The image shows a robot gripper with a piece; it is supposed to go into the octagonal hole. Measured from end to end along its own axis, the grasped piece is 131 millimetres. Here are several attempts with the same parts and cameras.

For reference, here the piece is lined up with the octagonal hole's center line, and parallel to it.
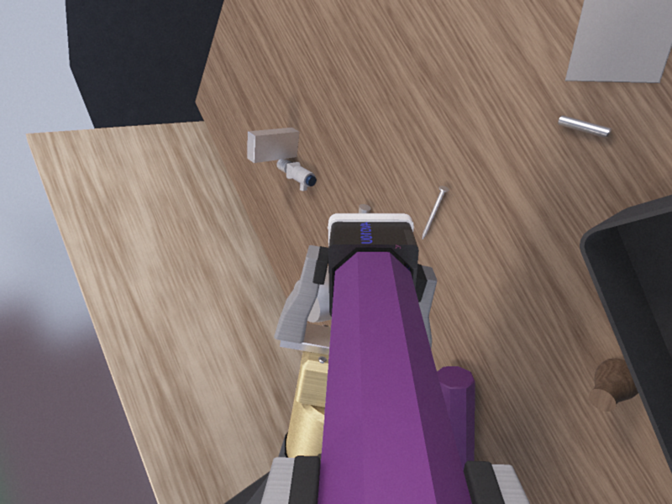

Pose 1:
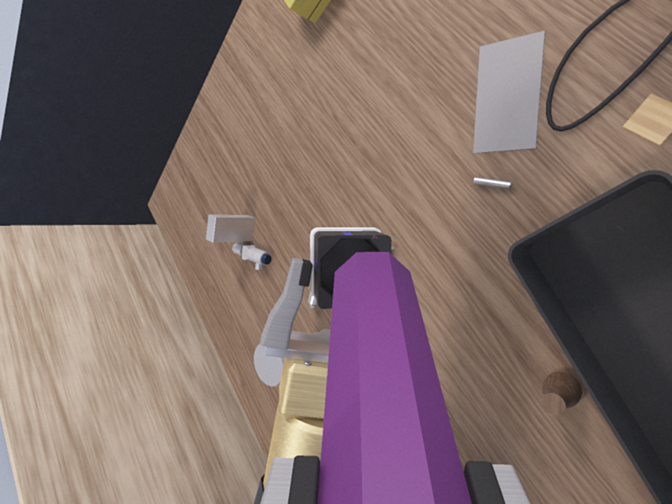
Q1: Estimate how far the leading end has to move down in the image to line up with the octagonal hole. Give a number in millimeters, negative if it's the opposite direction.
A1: 0.8
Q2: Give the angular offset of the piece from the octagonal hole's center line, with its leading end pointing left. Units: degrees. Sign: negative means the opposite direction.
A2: -10
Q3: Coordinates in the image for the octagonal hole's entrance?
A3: [354, 272]
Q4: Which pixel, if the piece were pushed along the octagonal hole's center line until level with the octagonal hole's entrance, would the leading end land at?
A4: [358, 270]
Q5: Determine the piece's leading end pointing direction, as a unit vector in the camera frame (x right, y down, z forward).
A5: [0.05, -0.46, 0.89]

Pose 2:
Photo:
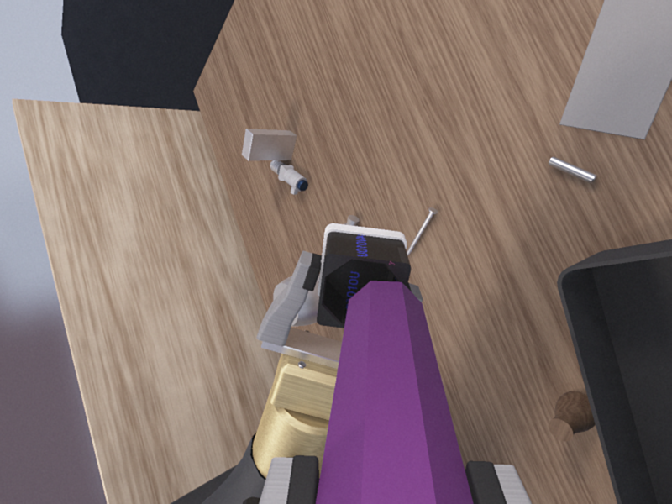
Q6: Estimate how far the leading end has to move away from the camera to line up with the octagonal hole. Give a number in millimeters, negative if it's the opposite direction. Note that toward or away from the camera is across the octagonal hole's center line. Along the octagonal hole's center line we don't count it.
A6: -10.0
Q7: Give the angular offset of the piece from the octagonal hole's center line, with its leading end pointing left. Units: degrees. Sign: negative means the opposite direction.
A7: -3
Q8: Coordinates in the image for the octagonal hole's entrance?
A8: [362, 295]
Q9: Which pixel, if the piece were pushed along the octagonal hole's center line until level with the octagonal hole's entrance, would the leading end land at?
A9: [384, 310]
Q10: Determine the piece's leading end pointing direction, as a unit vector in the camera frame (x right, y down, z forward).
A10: [0.11, -0.30, 0.95]

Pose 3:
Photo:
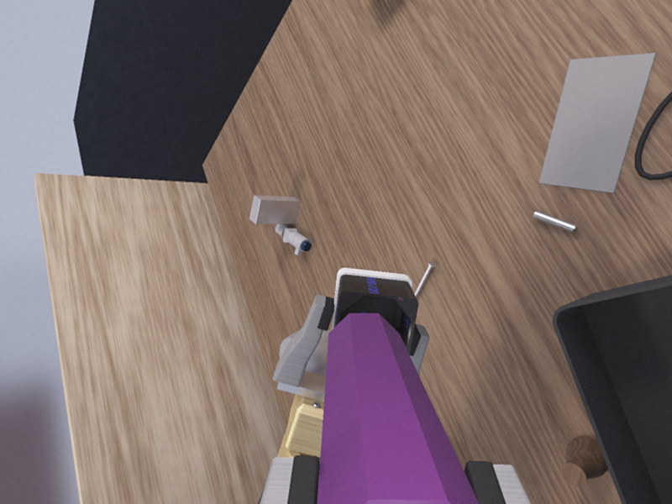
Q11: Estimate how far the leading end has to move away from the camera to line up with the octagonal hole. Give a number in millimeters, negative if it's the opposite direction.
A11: -1.2
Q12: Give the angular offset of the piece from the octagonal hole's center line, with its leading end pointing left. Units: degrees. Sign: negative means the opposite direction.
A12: 2
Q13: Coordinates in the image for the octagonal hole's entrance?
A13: [374, 331]
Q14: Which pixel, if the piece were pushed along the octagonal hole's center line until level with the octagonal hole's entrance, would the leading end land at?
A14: [362, 334]
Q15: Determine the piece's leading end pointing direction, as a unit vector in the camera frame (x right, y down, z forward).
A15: [0.02, -0.13, 0.99]
